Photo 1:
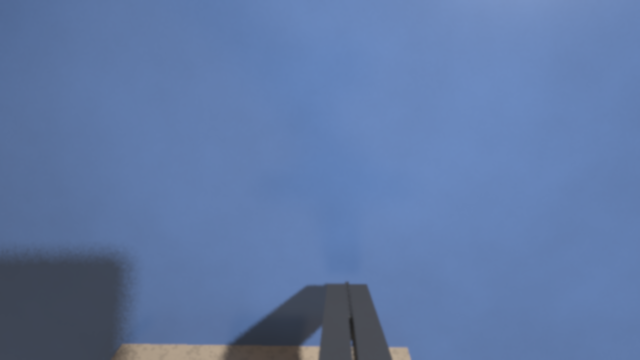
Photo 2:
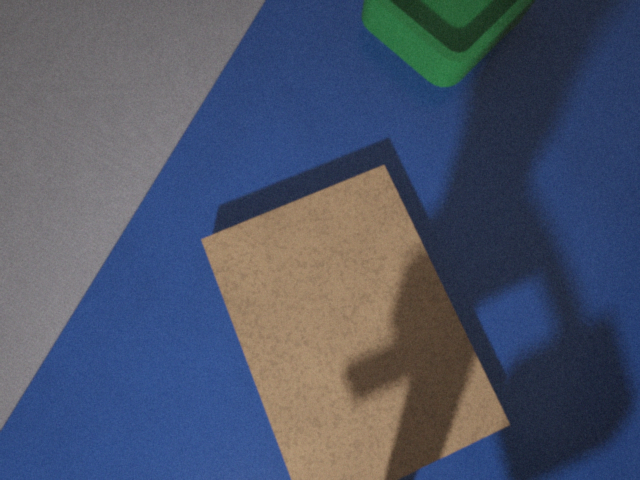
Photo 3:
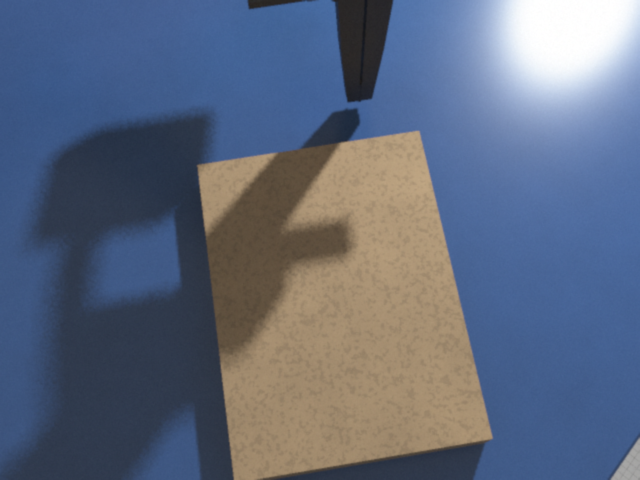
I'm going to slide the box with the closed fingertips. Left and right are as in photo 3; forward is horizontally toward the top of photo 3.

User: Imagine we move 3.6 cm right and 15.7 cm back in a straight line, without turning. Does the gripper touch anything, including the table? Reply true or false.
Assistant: true
